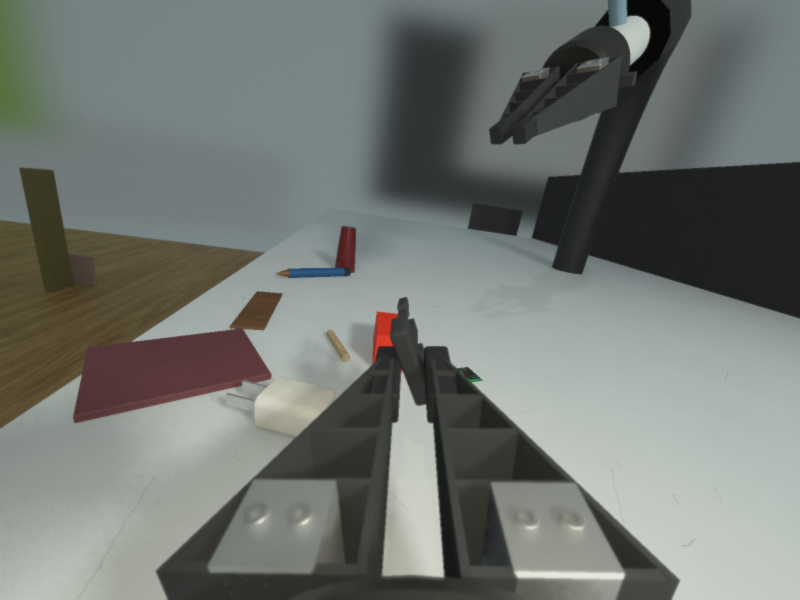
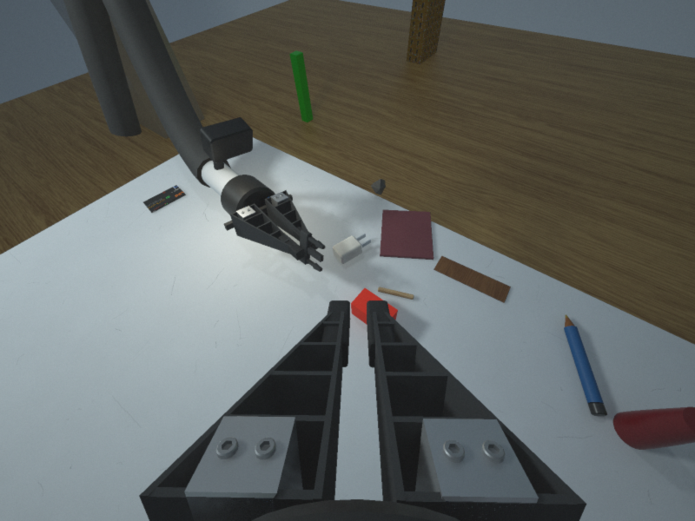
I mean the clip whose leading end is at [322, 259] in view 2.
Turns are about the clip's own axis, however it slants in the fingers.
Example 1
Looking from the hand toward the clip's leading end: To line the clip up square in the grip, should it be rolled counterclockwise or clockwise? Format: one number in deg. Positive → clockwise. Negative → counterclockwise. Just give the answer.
16
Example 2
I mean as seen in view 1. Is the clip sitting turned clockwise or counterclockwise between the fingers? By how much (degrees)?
16 degrees counterclockwise
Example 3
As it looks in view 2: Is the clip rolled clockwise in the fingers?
Yes
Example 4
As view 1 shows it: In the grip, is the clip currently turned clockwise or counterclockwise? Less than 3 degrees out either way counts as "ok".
Counterclockwise
